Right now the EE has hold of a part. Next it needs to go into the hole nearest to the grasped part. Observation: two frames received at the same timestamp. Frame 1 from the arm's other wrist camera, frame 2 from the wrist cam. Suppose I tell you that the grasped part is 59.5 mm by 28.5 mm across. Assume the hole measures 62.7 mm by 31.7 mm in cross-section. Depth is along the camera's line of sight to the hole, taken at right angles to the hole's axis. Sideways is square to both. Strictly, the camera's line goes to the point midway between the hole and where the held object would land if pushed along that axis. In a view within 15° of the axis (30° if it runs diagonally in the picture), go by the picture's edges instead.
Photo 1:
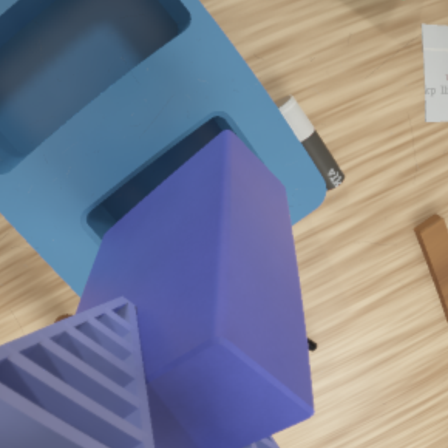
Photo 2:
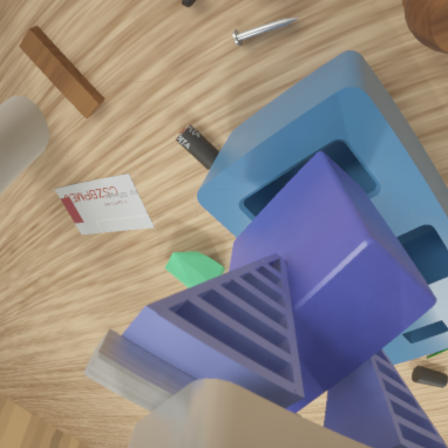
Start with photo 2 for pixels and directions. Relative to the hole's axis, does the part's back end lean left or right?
Right

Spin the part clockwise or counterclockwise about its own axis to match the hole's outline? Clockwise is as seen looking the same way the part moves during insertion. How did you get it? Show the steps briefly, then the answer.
Across its leading end, its midline runs from (255, 259) to (341, 171)
Matched to the hole, that would run from (249, 253) to (348, 178)
So it's rolled about 9° counterclockwise
Answer: Clockwise

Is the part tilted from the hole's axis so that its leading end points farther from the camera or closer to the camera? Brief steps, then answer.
If it were straight, the part would be seen about 39° from end-on
It's seen about 23° from end-on
Its back end leans 39 - 23 = 16° closer to the camera, so its leading end points farther from the camera
Answer: Farther
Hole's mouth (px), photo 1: (176, 199)
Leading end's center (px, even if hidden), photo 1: (190, 212)
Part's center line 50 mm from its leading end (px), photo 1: (175, 316)
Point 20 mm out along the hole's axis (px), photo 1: (182, 215)
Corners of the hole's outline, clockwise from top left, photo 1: (81, 219), (220, 112), (270, 182), (136, 280)
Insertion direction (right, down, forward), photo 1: [-0.08, -0.46, 0.88]
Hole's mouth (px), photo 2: (307, 196)
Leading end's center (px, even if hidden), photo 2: (296, 216)
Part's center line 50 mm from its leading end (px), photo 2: (308, 274)
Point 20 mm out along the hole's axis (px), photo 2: (302, 223)
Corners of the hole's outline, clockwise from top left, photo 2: (239, 204), (341, 140), (379, 190), (279, 243)
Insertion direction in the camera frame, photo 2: [0.08, -0.71, 0.70]
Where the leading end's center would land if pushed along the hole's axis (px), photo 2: (300, 196)
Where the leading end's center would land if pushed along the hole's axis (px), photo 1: (185, 199)

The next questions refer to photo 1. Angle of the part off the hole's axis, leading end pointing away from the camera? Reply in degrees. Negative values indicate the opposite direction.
-11

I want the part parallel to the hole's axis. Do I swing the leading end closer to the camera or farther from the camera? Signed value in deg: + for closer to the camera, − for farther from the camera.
-11
